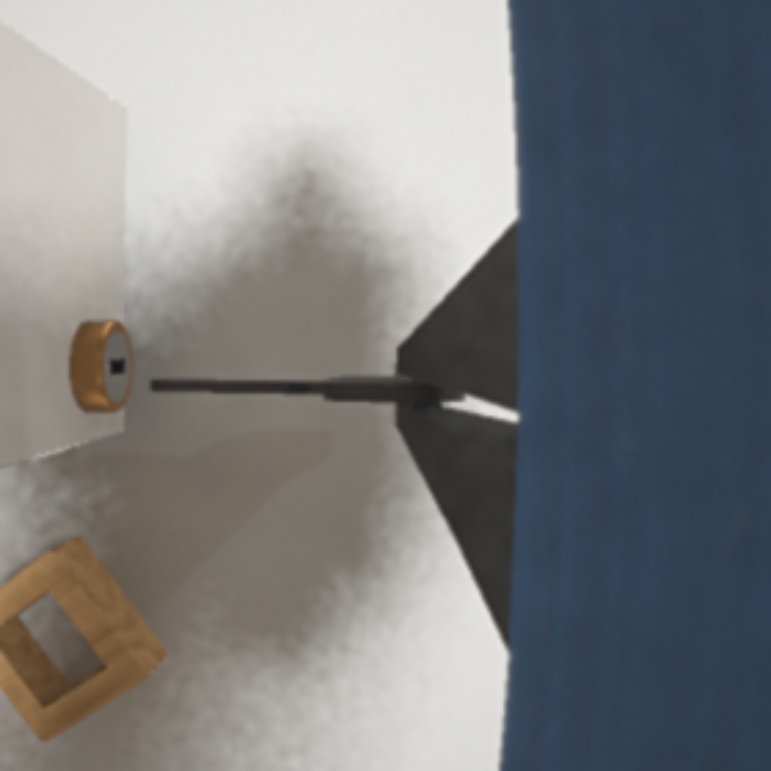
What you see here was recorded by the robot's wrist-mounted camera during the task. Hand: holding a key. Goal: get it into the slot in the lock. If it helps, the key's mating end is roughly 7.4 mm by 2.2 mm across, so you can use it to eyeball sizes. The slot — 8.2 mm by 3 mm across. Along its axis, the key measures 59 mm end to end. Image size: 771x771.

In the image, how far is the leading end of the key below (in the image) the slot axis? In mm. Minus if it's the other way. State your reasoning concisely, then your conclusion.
Tip at x=151, y=385, slot at x=117, y=366
Gap along the axis ≈ 6.7 mm
Pushed straight in, it lands at x=119, y=384
Its miss has a component of 17.9 px toward the bottom of the picture
Scale that way ≈ 5.22 px/mm
Offset = 17.9 / 5.22 = 3.4 mm
Answer: 3.4
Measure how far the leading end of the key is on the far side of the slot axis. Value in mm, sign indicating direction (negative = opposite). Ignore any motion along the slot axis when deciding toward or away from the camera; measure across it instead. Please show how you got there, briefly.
Tip at x=151, y=385, slot at x=117, y=366
Gap along the axis ≈ 6.7 mm
Pushed straight in, it lands at x=119, y=384
Its miss has a component of 2.2 px further from the camera
Scale that way ≈ 1.95 px/mm
Offset = 2.2 / 1.95 = 1.1 mm
Answer: 1.1
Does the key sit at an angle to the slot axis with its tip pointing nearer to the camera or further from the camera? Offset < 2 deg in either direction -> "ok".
ok
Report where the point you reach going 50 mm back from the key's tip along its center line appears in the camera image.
x=418, y=388
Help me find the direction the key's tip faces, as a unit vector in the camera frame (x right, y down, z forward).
[-0.99, 0.00, 0.17]
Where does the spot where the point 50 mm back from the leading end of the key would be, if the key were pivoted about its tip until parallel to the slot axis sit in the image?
x=418, y=388
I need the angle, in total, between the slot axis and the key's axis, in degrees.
0 deg
